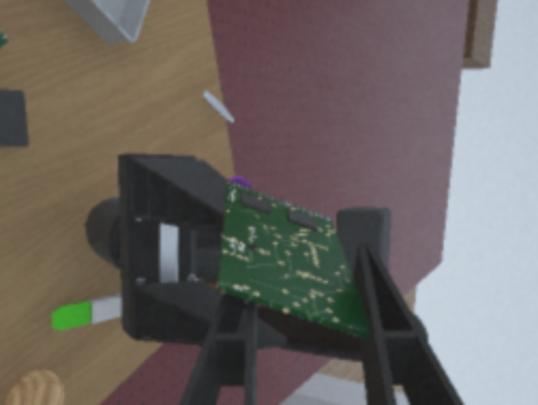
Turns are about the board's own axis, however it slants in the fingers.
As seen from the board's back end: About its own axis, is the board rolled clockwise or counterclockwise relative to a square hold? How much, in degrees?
23 degrees clockwise
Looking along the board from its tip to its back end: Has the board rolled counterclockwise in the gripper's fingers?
Yes
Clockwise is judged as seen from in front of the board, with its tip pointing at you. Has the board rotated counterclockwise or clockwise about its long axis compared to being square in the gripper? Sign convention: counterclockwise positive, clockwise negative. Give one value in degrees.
23
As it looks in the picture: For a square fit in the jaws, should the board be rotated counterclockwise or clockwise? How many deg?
23 degrees counterclockwise
